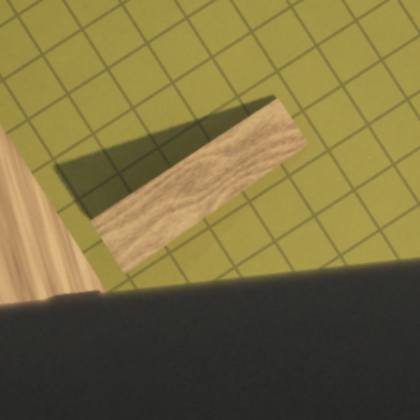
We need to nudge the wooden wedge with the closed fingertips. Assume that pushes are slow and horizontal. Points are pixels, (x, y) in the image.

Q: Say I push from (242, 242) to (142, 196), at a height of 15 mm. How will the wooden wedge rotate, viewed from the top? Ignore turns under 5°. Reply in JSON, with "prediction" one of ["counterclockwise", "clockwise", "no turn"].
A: {"prediction": "clockwise"}
